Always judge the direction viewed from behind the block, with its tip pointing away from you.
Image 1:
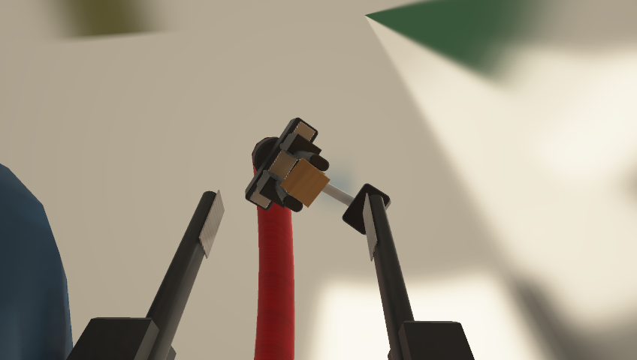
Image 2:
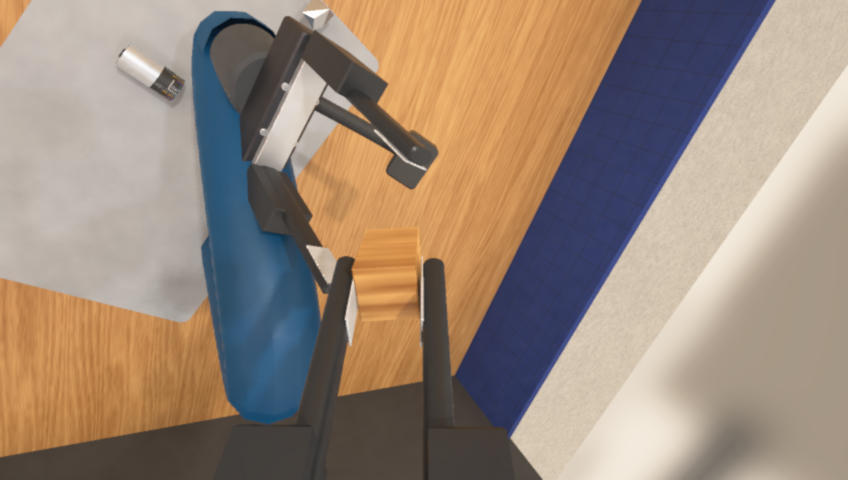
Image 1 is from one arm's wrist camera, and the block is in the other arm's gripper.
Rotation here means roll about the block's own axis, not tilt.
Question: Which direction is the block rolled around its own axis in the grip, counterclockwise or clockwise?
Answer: Counterclockwise
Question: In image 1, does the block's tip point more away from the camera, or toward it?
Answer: Toward
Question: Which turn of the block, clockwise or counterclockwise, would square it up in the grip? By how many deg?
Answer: 5.9° clockwise
